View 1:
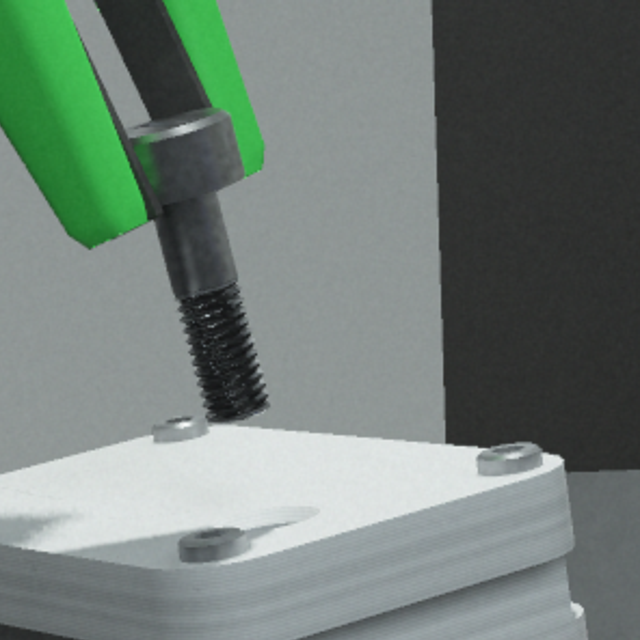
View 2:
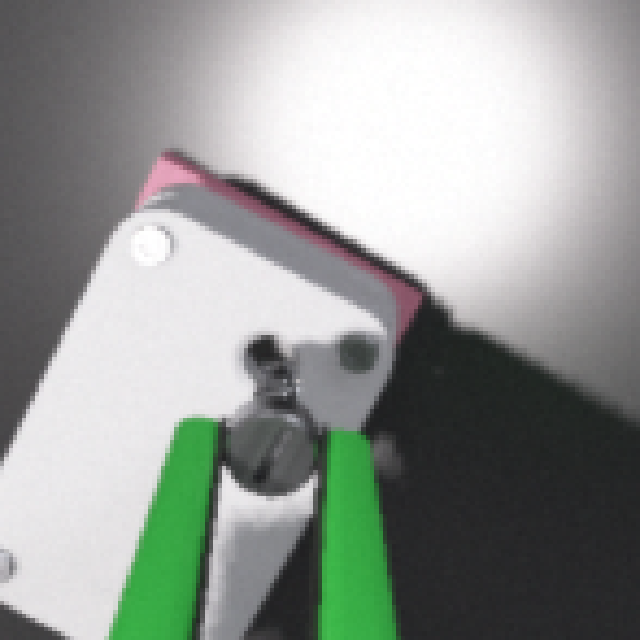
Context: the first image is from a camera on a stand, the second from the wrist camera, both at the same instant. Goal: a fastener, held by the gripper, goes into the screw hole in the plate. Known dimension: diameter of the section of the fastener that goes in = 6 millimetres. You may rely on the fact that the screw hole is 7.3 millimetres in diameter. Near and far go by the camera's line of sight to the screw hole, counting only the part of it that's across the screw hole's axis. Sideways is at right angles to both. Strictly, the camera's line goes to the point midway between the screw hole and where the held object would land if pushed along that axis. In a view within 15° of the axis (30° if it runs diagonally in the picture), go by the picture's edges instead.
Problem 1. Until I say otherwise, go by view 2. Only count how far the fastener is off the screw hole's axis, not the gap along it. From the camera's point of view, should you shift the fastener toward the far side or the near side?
The far side
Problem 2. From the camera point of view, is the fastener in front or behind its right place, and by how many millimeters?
In front, 1.5 mm
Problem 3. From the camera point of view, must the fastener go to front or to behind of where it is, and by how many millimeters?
To behind, 1.5 mm
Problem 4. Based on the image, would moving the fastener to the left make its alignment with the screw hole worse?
No
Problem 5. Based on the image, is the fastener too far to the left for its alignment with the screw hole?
No
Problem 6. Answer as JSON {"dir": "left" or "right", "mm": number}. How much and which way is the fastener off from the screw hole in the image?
{"dir": "right", "mm": 2.2}
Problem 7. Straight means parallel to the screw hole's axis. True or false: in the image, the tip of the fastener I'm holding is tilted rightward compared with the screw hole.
False
